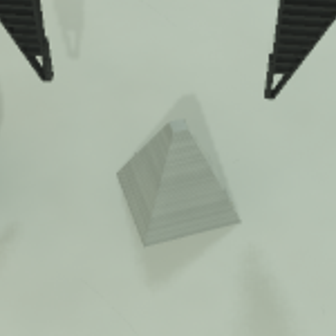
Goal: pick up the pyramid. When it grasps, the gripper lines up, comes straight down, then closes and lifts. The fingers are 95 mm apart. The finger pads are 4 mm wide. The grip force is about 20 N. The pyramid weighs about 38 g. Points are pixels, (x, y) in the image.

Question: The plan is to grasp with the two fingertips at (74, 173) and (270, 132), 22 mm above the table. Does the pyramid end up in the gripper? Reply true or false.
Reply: true
